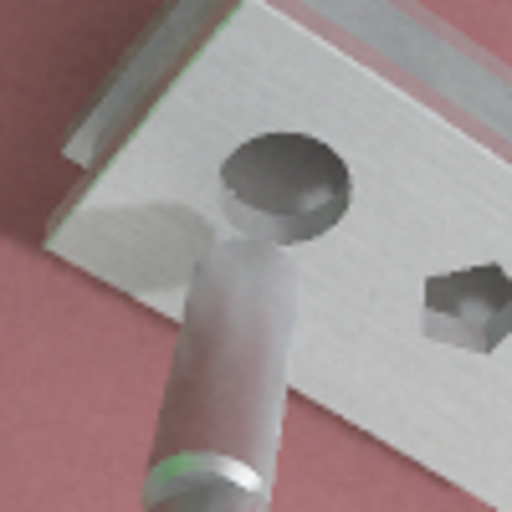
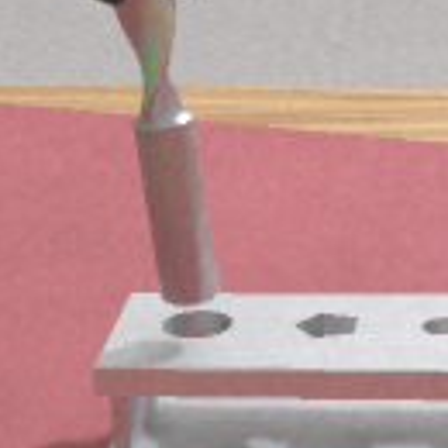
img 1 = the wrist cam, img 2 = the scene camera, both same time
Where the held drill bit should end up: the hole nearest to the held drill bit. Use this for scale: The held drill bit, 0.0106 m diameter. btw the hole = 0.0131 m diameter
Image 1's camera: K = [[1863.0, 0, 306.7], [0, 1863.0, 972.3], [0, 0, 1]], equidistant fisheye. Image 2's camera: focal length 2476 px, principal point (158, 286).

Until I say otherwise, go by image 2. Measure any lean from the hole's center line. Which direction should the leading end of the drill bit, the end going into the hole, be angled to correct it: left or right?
left
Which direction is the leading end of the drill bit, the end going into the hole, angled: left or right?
right
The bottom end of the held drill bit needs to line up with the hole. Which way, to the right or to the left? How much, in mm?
right, 1 mm
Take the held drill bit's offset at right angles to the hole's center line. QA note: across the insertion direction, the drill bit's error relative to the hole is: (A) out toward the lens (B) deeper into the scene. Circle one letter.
A
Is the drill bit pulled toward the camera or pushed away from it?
pulled
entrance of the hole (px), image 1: (284, 189)
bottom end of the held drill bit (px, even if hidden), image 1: (247, 278)
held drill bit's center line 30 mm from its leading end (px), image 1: (210, 472)
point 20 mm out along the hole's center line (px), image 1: (282, 304)
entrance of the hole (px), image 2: (197, 324)
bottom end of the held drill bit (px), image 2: (191, 297)
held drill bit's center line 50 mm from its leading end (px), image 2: (148, 29)
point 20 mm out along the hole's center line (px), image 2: (190, 220)
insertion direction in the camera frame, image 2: [0.07, 0.93, 0.36]
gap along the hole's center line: 8 mm
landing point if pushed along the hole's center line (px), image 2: (194, 338)
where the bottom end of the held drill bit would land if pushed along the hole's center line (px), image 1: (249, 235)
